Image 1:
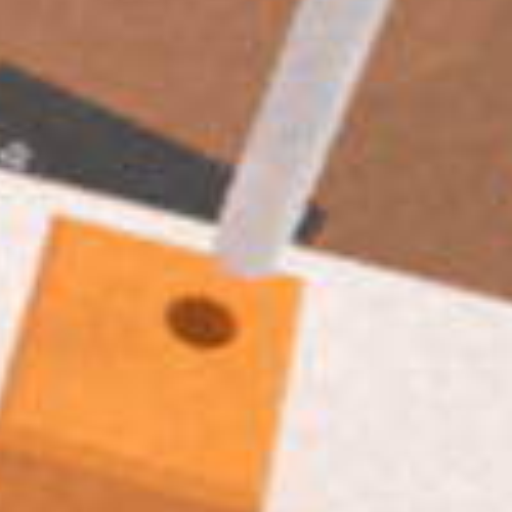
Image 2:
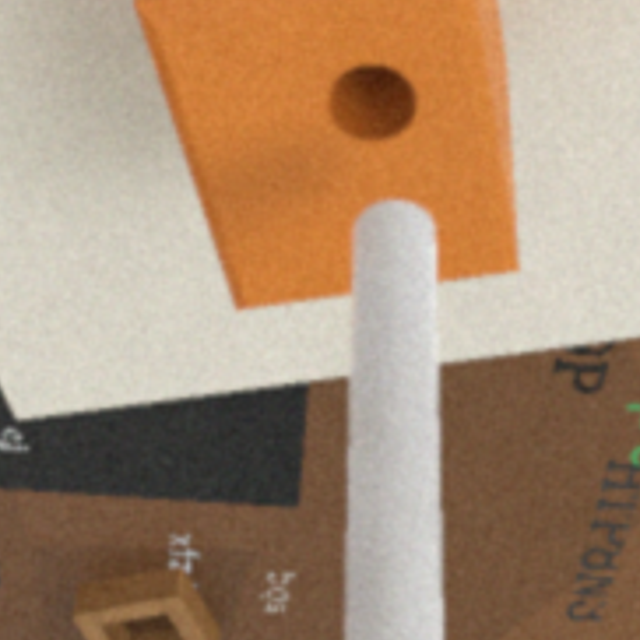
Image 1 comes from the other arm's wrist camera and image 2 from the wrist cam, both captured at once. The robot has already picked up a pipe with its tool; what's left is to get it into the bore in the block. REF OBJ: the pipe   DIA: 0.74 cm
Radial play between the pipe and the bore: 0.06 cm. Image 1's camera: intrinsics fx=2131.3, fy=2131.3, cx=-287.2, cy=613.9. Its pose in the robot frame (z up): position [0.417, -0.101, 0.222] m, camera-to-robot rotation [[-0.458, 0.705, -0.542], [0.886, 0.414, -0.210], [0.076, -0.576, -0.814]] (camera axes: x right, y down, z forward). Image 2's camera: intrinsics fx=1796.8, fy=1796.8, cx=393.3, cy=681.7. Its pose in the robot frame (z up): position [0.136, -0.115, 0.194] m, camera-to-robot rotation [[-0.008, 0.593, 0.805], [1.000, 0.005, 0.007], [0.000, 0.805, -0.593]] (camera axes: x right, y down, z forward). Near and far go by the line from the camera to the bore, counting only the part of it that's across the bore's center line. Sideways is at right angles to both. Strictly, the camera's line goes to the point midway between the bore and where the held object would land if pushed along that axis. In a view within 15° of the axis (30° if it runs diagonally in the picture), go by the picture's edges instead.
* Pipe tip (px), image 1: (245, 253)
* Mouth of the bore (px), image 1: (201, 321)
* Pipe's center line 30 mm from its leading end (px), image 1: (334, 26)
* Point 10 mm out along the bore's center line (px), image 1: (225, 258)
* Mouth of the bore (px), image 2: (372, 103)
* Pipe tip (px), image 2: (394, 233)
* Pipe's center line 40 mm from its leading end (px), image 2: (394, 575)
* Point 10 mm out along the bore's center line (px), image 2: (371, 171)
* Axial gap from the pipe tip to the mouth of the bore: 1.5 cm
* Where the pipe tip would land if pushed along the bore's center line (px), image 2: (394, 132)
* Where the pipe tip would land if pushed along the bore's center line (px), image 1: (209, 347)
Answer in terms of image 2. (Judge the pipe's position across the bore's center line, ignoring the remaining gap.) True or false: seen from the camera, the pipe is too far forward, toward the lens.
False
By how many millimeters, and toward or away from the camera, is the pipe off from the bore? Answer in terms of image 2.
3 mm away from the camera.
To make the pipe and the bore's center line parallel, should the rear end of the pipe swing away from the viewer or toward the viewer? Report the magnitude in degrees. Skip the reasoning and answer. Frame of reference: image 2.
0°
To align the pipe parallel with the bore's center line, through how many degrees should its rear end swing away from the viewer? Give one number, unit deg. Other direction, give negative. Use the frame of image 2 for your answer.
0
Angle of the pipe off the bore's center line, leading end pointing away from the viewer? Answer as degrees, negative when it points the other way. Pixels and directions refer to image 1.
0
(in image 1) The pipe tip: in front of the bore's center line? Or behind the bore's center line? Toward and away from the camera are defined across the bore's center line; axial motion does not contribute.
In front
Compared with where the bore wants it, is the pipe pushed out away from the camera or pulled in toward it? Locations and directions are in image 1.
Pulled in
